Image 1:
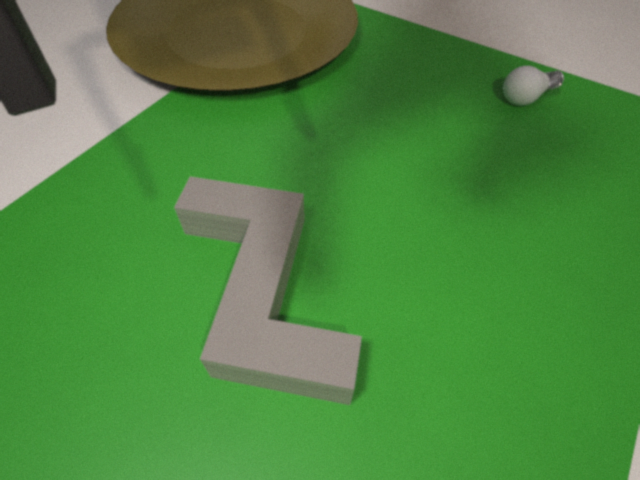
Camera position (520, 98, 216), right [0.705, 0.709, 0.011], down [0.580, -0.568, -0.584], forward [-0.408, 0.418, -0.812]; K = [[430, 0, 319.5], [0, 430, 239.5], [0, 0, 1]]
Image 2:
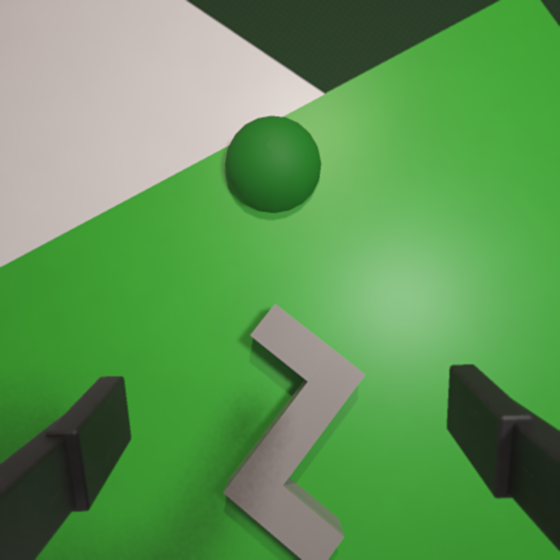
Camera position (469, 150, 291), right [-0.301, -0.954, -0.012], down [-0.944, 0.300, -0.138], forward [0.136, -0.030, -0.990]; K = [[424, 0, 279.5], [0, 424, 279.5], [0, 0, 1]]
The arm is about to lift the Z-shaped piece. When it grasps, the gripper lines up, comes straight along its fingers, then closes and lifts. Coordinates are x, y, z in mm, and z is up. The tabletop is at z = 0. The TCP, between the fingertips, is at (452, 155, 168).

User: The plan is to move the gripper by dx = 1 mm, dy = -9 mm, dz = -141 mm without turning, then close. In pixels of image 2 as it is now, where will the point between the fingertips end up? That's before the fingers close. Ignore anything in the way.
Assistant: (299, 361)

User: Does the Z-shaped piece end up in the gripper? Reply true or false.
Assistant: false
